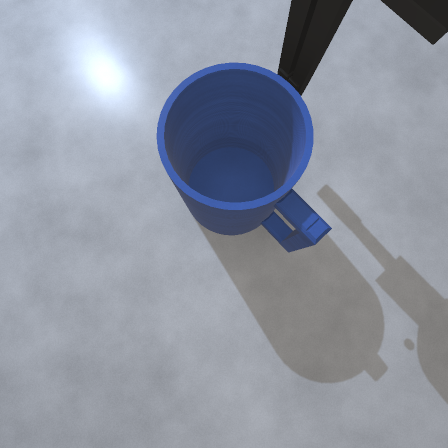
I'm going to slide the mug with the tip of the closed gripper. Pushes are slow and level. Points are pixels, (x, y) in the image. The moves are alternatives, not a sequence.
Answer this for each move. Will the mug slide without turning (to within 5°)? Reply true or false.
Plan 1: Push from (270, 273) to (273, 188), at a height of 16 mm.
false
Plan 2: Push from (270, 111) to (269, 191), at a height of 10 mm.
false
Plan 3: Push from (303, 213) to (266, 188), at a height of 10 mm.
false
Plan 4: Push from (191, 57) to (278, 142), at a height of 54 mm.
false
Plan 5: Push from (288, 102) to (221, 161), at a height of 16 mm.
false
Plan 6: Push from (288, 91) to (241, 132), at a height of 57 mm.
false
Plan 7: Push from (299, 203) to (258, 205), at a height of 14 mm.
false
